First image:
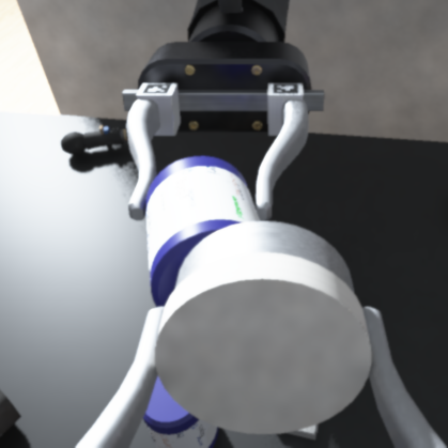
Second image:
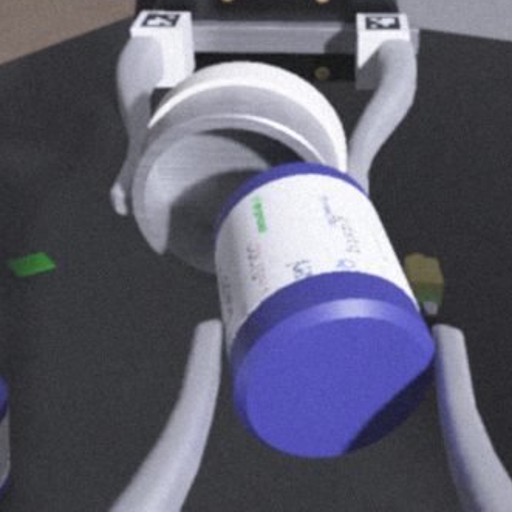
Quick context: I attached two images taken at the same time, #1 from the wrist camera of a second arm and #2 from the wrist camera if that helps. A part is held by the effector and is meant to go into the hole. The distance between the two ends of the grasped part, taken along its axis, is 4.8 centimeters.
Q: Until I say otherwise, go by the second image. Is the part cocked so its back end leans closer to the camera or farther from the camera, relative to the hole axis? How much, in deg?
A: 3° closer

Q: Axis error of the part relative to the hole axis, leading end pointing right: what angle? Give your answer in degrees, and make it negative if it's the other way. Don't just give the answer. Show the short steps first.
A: Leading end at [293, 226]
30 mm back along its center line: [319, 319]
If it were straight, that would be at [283, 322]
The difference has a component of 35.5 px right
At about 5.09 px/mm, that's 35.5 / 5.09 = 7.0 mm
Its back end leans asin(7.0 / 30) = 13° that way, so its leading end points left
=> -13

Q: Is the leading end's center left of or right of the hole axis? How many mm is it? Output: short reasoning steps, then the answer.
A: Leading end at [293, 226], hole at [234, 206]
Gap along the axis ≈ 4.9 mm
Pushed straight in, it lands at [294, 213]
Its miss has a component of 60.7 px right
Scale that way ≈ 4.24 px/mm
Offset = 60.7 / 4.24 = 14.3 mm
=> 14.3 mm right
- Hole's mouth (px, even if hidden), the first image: [264, 292]
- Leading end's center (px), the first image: [216, 286]
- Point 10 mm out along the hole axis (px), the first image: [265, 269]
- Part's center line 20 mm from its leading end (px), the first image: [207, 244]
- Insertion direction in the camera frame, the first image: [0.00, 0.43, -0.90]
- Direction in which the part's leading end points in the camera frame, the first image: [0.24, 0.42, -0.87]
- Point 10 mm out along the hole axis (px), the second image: [228, 232]
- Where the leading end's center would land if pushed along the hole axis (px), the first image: [214, 298]
